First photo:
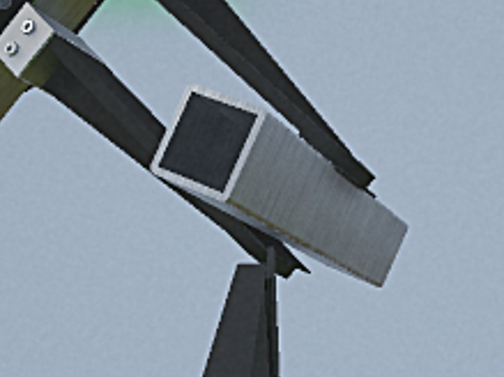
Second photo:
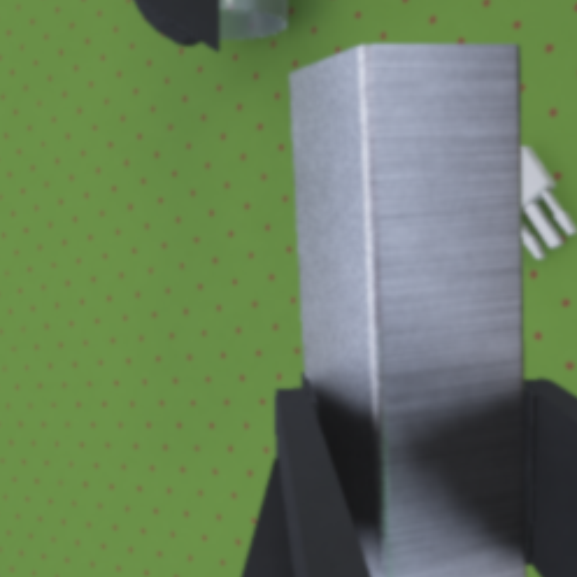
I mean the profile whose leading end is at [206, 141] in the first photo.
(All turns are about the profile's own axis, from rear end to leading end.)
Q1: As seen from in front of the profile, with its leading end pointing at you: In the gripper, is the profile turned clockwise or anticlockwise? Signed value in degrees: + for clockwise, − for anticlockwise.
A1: -20
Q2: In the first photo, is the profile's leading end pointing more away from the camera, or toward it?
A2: toward
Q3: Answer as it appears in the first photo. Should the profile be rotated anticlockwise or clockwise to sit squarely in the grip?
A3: clockwise
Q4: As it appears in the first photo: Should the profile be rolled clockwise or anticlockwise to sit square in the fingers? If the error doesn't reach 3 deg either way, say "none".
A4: clockwise
